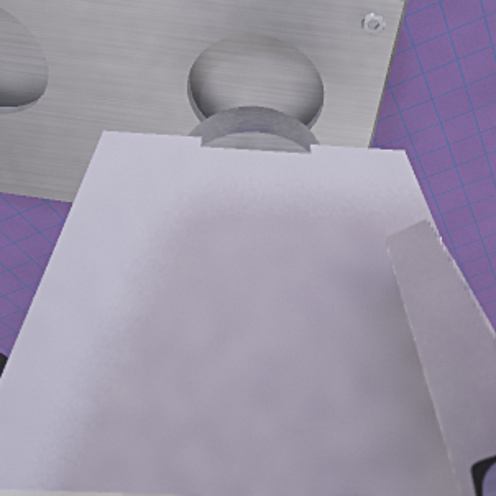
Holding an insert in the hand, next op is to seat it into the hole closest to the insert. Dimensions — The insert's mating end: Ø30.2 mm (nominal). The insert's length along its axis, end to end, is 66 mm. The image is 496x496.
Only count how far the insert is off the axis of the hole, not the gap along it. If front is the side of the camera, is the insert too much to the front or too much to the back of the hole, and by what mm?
Too much to the back, 1 mm.
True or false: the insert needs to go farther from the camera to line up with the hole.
False
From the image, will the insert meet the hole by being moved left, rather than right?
Yes
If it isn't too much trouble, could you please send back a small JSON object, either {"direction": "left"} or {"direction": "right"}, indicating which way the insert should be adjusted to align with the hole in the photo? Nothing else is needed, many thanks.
{"direction": "left"}
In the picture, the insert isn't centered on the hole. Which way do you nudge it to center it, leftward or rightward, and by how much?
Leftward, 2 mm
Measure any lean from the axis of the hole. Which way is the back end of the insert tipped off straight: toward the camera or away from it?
The back end is tipped toward the camera.
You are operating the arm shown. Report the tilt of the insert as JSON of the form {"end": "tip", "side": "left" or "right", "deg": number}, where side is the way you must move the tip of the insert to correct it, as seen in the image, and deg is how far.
{"end": "tip", "side": "right", "deg": 6}
